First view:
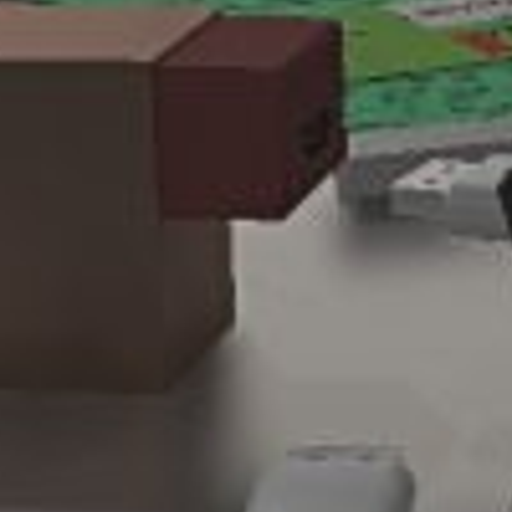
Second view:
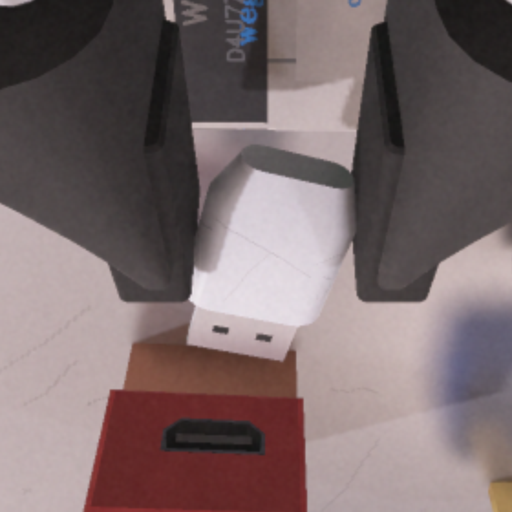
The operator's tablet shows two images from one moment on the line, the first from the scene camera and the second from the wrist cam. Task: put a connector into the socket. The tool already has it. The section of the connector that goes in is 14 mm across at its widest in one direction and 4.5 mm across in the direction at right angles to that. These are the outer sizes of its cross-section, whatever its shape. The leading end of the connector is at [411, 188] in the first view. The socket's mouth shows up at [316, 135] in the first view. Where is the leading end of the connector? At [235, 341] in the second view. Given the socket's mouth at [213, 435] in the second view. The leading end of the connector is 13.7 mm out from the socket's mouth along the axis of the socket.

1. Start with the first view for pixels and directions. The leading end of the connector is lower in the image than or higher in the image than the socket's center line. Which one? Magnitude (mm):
lower, 6.8 mm

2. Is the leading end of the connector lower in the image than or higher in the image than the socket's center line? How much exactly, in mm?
lower, 6.8 mm
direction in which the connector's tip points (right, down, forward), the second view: [-0.28, 0.77, 0.57]

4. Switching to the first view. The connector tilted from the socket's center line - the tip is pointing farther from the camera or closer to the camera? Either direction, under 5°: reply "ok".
farther

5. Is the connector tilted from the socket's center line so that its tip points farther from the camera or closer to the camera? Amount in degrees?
farther, 10°
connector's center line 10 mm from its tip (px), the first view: [479, 195]

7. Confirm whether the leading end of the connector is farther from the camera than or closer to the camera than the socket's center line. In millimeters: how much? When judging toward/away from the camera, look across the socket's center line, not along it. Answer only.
closer, 0.5 mm
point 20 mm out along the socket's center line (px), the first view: [459, 138]
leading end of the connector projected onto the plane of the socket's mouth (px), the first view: [313, 186]
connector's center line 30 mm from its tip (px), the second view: [294, 177]
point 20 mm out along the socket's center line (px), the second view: [218, 346]

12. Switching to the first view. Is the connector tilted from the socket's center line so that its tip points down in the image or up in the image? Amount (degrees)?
up, 4°

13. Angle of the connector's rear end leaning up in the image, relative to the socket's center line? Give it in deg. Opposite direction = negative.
-4
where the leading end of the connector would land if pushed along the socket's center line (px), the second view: [231, 400]
